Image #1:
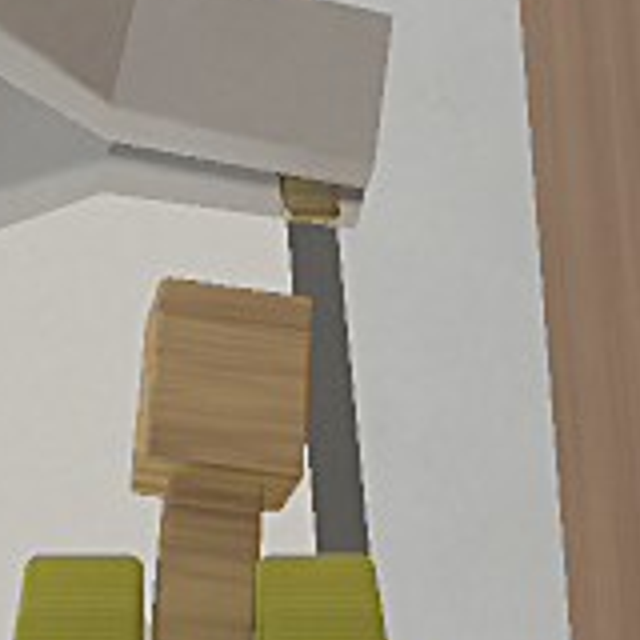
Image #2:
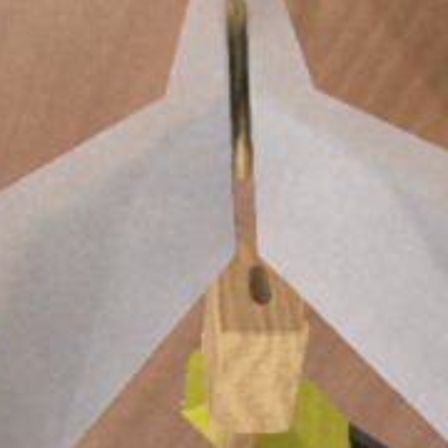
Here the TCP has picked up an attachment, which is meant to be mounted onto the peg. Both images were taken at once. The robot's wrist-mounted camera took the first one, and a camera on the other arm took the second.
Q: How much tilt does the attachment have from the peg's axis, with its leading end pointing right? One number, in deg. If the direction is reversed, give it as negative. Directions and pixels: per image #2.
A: 9
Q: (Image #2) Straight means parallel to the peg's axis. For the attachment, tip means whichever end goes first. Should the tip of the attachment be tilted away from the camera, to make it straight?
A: No
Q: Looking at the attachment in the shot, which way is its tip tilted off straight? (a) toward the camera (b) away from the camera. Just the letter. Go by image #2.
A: b
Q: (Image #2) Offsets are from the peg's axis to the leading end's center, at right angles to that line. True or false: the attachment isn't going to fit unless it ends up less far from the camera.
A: False
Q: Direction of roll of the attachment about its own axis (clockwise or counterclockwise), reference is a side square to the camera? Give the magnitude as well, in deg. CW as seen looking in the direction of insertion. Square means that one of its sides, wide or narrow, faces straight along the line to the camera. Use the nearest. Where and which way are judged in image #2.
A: clockwise, 15 degrees
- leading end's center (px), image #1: (228, 309)
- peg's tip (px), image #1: (311, 219)
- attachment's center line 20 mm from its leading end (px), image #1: (212, 511)
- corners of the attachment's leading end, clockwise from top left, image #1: (161, 274), (315, 296), (289, 342), (144, 321)
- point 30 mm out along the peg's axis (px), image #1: (339, 490)
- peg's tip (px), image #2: (242, 164)
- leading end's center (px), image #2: (259, 284)
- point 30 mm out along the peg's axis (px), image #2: (248, 309)
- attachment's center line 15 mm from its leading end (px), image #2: (245, 367)
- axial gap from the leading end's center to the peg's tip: 12 mm
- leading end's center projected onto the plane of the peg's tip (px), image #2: (257, 222)
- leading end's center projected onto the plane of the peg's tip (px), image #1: (221, 209)
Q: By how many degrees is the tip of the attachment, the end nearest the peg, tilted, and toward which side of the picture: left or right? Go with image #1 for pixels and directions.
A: 8° to the right
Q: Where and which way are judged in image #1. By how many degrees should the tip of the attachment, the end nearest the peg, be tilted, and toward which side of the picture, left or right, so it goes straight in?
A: 8° to the left
